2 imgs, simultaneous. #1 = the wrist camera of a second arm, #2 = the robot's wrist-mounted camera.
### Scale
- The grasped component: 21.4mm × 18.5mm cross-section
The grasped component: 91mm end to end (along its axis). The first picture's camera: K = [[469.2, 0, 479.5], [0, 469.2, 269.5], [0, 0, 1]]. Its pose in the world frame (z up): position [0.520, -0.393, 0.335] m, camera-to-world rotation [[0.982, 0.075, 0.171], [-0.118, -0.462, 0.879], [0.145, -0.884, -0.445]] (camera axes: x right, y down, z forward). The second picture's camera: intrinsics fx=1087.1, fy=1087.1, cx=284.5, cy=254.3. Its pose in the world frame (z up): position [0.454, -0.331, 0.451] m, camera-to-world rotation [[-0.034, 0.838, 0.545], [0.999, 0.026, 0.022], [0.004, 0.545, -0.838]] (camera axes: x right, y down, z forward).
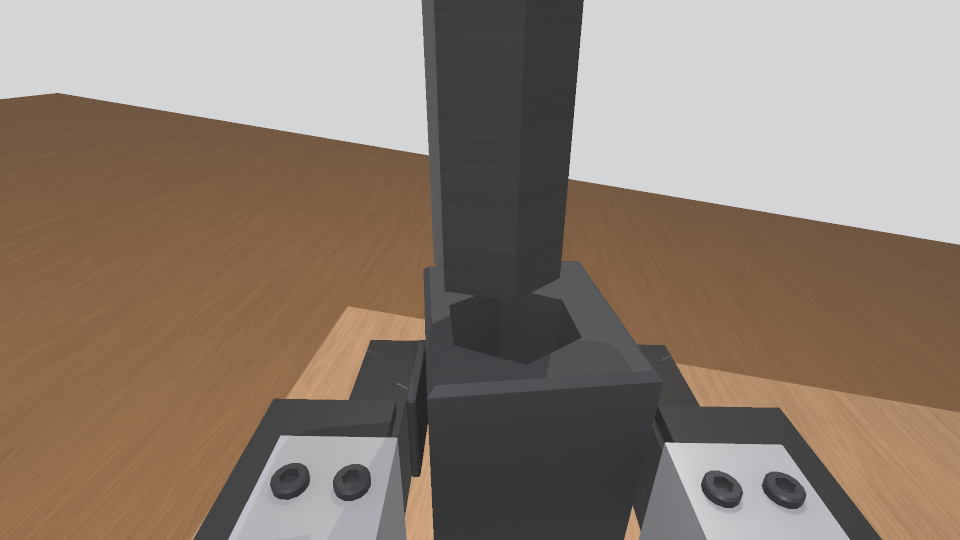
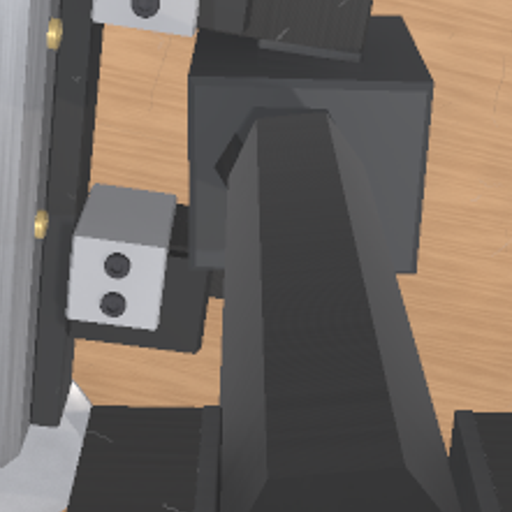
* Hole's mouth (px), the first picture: (512, 320)
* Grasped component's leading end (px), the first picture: (494, 269)
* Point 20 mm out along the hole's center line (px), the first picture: (518, 210)
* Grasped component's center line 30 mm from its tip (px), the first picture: (498, 71)
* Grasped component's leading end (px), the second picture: (296, 171)
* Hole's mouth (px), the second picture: (287, 168)
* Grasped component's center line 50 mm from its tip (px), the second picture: (314, 325)
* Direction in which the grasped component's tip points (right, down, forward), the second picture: [-0.03, -0.42, 0.91]
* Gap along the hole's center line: 9.4 mm
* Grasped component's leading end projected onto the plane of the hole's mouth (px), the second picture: (294, 150)
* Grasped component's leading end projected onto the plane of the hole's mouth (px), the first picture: (493, 318)
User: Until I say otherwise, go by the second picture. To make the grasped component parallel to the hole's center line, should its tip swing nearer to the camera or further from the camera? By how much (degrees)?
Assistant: Nearer, 0.6°
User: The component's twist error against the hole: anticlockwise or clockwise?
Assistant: The twist error is anticlockwise.
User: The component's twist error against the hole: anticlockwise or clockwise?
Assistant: The twist error is anticlockwise.
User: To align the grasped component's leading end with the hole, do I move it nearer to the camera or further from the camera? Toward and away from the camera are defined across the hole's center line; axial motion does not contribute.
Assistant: Further
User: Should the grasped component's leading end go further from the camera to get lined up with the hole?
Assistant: Yes
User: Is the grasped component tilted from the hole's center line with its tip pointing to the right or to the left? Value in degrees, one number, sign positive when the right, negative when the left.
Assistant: -1.0
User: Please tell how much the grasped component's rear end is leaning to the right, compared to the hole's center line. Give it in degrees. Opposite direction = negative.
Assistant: 1.0
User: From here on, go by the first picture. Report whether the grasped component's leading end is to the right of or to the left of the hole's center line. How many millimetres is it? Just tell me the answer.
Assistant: Left, 3.3 mm
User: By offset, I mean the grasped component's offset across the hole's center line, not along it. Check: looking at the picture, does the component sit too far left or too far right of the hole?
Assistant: Too far left
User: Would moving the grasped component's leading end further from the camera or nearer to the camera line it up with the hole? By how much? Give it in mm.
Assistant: Nearer, 0.5 mm
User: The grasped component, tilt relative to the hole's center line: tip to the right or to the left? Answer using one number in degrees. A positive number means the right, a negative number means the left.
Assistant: 0.9
